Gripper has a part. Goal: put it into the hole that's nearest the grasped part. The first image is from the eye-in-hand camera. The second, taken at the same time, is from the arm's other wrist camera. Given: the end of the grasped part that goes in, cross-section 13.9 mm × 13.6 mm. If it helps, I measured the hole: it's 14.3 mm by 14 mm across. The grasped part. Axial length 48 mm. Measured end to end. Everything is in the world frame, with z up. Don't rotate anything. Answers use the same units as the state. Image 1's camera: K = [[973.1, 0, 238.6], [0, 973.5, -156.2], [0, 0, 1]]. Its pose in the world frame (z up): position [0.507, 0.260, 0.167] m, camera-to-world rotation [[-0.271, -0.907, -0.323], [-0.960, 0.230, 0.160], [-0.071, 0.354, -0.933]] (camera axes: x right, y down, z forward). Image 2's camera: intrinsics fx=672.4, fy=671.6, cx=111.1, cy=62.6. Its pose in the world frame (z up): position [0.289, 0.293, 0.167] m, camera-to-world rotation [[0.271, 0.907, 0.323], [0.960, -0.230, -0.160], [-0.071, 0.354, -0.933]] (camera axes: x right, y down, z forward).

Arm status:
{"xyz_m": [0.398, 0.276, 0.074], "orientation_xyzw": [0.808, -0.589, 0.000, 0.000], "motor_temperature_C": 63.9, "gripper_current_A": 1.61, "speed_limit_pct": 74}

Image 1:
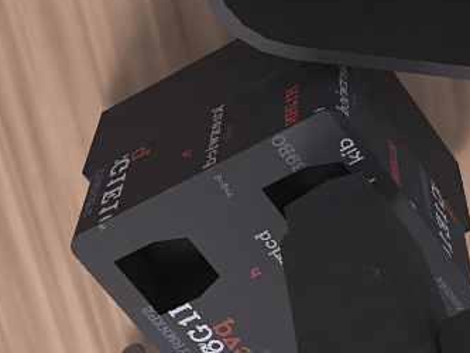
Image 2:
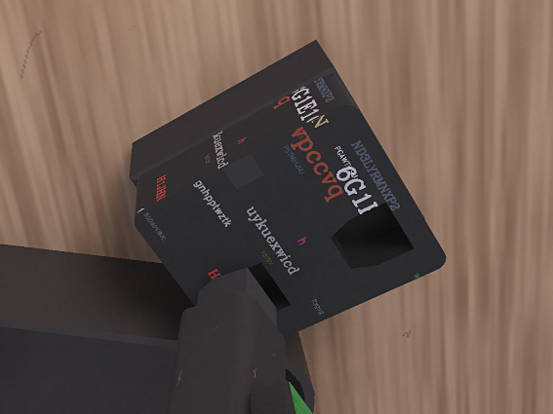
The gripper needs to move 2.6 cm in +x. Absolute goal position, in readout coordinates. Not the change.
[0.424, 0.276, 0.074]
